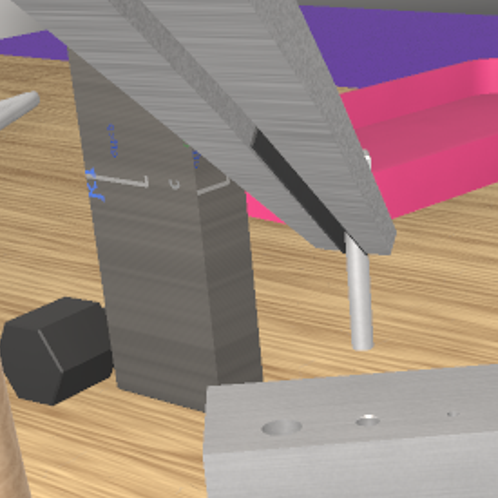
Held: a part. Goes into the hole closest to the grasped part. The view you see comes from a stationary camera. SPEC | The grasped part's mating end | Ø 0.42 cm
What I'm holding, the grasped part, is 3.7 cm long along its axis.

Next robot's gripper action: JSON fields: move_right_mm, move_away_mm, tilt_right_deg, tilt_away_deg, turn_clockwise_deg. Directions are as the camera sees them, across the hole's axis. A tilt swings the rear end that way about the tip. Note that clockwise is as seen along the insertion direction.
{"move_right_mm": 0.1, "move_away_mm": 0.1, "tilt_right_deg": 0, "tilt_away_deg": 0, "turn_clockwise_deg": 0}
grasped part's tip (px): [362, 346]
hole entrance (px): [367, 420]
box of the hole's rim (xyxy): [355, 416, 379, 425]
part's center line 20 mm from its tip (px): [356, 246]
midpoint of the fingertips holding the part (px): [358, 243]
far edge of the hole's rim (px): [367, 416]
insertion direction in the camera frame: [0.05, 0.88, 0.47]
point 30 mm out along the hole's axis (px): [359, 275]
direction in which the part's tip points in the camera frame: [0.05, 0.88, 0.47]
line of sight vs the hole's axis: 66°
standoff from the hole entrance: 0.0157 m
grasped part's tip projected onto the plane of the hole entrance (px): [367, 421]
